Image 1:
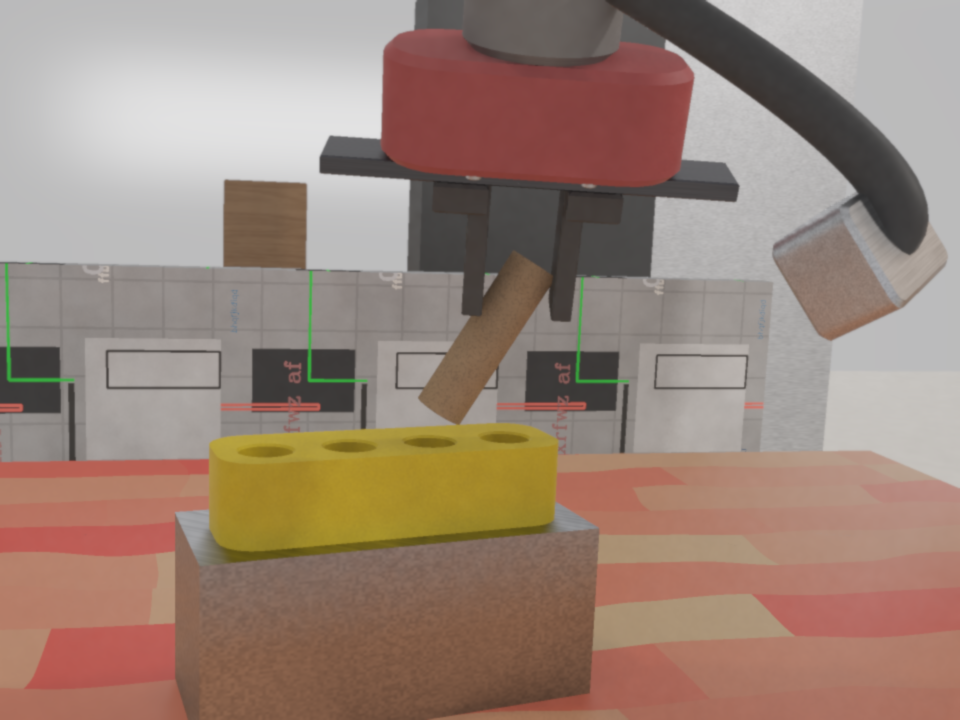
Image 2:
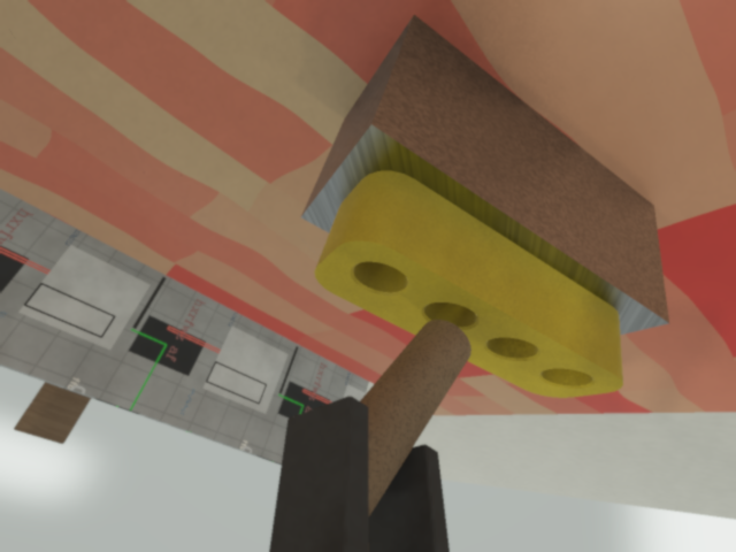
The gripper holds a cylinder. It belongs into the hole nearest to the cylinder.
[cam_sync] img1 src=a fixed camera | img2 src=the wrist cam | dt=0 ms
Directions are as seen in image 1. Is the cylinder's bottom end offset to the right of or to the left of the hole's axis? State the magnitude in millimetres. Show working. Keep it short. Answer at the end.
Tip at (438, 410), hole at (429, 441)
Gap along the axis ≈ 10.9 mm
Pushed straight in, it lands at (437, 442)
Its miss has a component of 8.2 px to the right
Scale that way ≈ 2.97 px/mm
Offset = 8.2 / 2.97 = 2.8 mm
Final answer: 2.8 mm right
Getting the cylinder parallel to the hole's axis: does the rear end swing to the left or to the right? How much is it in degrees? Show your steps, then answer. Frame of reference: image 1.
Tip at (438, 410)
50 mm back along its center line: (520, 285)
If it were straight, that would be at (444, 261)
The difference has a component of 77.6 px to the right
At about 3.04 px/mm, that's 77.6 / 3.04 = 25.5 mm
Its rear end leans asin(25.5 / 50) = 31° that way, so its tip points to the left
Final answer: 31 deg left
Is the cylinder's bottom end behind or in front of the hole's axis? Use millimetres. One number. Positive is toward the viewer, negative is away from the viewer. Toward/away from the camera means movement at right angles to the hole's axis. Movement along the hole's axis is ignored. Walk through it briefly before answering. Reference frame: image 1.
Image 1: tip at (438, 410), hole at (429, 441)
Image 2: tip at (445, 343), hole at (449, 317)
Let g be the gap along the axis, d the offset away from image 1's camera, and s the offset to the right in image 1
s ≈ 2.8 mm
In image 1 it looks 10.2 mm out along the axis: 0.97 g + 0.23 d = 10.2
In image 2 it looks 0.0 mm across the axis (right is positive): -0.83 d - 0.56 s = 0.0
Solving: g = 11.0 mm, d = -1.9 mm
Final answer: 1.9
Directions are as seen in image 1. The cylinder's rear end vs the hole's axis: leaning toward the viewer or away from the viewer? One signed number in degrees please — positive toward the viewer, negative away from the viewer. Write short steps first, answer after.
If it were straight, the cylinder would be seen about 79° from end-on
It's seen about 81° from end-on
Its rear end leans 81 - 79 = 2° away from the viewer, so its tip points toward the viewer
Final answer: -2
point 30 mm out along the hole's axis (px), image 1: (432, 353)
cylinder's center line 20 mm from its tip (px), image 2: (415, 383)
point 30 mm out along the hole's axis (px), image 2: (434, 406)
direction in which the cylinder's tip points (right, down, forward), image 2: [0.54, -0.44, 0.72]
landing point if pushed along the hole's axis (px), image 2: (450, 312)
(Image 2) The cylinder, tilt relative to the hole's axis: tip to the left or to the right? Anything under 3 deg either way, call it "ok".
right
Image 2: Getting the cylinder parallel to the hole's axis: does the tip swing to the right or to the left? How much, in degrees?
17 deg left
